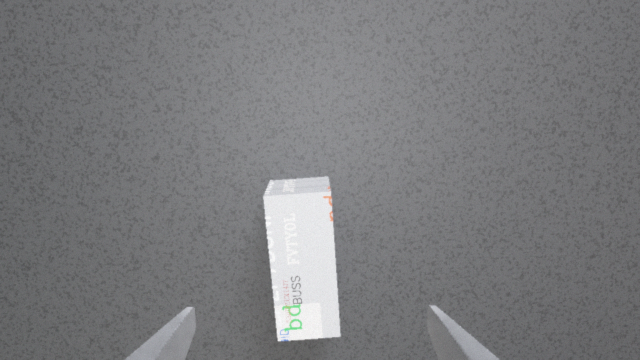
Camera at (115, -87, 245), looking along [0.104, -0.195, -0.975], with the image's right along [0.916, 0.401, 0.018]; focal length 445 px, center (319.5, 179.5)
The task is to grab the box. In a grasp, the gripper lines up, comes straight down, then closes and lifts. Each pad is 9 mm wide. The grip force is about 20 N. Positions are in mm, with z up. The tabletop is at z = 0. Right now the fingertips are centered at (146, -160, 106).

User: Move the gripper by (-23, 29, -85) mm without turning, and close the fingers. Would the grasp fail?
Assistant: Yes

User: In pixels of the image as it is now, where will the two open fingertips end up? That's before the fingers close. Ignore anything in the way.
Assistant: (214, 166) and (371, 167)

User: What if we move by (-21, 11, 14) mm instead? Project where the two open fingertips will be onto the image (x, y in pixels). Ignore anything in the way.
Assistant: (129, 286) and (393, 285)

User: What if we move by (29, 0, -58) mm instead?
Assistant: (284, 276) and (450, 275)
